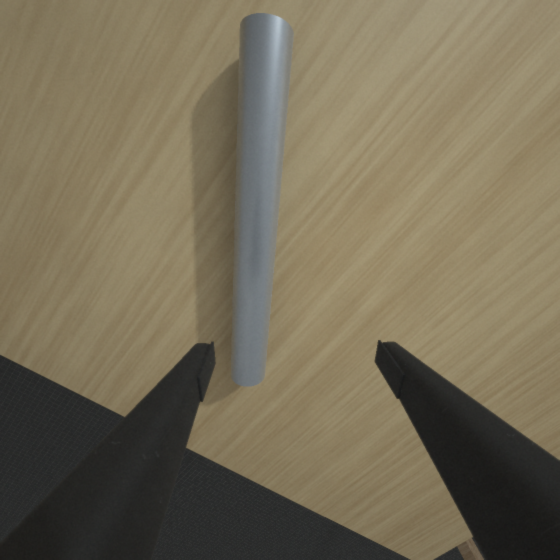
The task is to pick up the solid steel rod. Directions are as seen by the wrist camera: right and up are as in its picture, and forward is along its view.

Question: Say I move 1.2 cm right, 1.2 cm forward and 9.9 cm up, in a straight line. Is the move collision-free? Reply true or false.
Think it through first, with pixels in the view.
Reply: Path of the gripper's tip: [296, 351] to [319, 134]
Height above the table: 7.9 cm to 3.5 cm
Nothing is in the way.
Answer: true

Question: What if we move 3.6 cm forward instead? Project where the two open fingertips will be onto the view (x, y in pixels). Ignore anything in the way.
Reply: [231, 333] and [351, 332]

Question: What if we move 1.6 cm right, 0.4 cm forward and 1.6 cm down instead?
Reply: [255, 387] and [409, 385]
